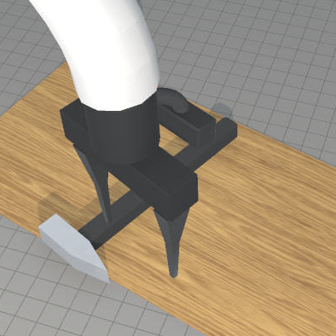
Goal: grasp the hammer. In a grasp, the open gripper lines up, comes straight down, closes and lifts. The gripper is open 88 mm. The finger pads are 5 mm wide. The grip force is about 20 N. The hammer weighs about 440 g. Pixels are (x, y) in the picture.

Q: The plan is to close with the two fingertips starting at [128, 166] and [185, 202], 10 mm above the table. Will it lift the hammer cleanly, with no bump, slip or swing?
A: No.
